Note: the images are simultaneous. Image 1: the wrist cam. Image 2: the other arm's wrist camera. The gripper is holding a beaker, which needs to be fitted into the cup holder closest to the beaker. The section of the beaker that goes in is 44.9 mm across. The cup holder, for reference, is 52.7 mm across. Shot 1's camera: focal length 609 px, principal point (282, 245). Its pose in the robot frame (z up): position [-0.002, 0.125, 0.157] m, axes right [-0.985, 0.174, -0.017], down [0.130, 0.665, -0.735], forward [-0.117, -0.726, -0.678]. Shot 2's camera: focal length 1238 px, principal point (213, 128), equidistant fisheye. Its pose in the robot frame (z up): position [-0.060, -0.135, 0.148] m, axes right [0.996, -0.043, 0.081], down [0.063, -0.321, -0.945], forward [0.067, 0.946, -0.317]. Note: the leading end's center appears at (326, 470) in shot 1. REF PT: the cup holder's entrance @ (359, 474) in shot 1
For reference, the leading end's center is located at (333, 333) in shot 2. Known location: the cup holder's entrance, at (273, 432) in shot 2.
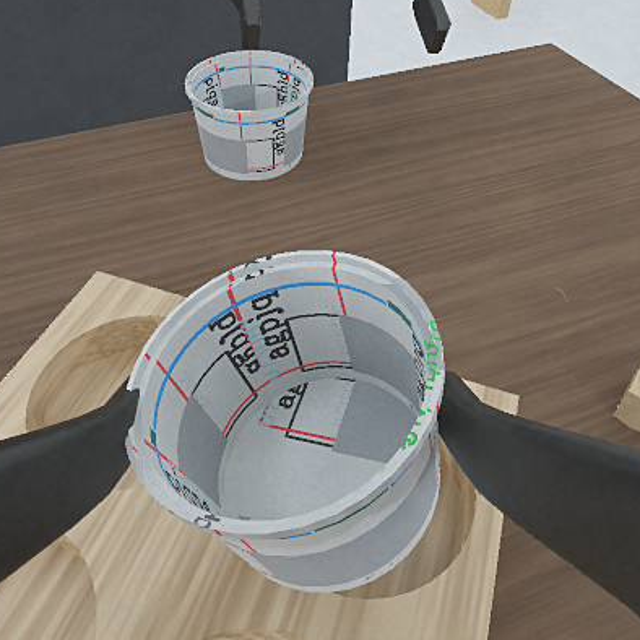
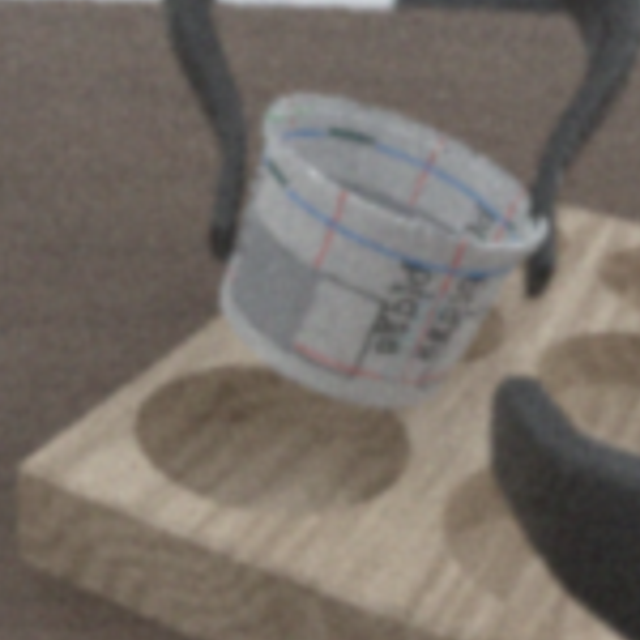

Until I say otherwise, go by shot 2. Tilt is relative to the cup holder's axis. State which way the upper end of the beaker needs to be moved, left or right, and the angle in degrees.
Left, 15 degrees
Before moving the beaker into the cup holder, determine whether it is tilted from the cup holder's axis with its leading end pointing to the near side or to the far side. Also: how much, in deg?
1 degree to the far side
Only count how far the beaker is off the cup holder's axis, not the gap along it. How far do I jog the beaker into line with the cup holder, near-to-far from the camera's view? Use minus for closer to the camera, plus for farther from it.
-8 mm
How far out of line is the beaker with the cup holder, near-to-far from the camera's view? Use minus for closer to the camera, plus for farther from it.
+8 mm
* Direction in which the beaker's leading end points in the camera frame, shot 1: [0.28, 0.71, 0.64]
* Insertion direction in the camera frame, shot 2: [-0.08, 0.94, 0.32]
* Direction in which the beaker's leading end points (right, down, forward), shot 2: [-0.33, 0.88, 0.34]
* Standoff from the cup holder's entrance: 18 mm
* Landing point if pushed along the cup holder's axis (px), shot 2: (321, 415)
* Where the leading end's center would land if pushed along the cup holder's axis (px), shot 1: (323, 510)
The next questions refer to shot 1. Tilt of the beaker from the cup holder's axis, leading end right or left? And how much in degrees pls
15 degrees right
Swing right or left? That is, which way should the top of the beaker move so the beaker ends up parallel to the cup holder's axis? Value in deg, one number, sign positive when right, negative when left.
15
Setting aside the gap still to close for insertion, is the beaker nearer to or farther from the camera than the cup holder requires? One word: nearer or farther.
nearer
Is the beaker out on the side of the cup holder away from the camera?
No
